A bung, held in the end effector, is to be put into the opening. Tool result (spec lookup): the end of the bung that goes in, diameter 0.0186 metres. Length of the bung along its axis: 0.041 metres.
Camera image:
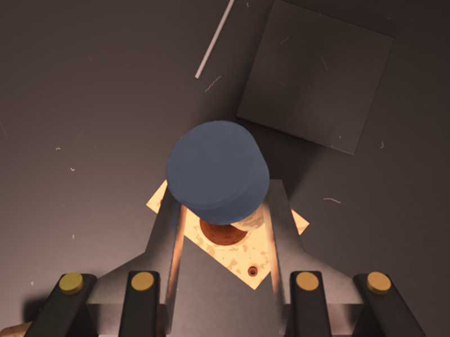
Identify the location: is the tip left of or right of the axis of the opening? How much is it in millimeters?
8.6 mm right
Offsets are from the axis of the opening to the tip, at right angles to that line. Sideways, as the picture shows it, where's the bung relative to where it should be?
Too far right
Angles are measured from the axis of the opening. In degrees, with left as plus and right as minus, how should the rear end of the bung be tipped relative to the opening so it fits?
-18°
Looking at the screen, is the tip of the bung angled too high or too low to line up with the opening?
Too low
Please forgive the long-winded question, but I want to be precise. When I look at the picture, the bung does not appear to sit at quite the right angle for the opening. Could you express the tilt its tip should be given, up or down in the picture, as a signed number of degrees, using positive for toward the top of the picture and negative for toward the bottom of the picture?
+28°
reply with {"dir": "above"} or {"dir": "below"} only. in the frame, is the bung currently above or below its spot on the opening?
{"dir": "above"}
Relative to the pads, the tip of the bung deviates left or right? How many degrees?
18° right
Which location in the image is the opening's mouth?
[225, 220]
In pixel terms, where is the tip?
[249, 211]
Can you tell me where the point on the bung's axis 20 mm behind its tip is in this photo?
[232, 191]
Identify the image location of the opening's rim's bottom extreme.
[225, 245]
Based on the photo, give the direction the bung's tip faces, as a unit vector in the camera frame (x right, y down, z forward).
[0.31, 0.43, 0.85]
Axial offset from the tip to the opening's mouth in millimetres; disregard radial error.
Can't tell exactly when looking along the axis: roughly 0 to 7 mm. A side view would help.
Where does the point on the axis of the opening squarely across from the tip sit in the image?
[225, 223]
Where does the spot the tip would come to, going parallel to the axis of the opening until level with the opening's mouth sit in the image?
[248, 209]
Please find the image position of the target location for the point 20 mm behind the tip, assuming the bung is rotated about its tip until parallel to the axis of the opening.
[253, 223]
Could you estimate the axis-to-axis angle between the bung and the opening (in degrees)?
35
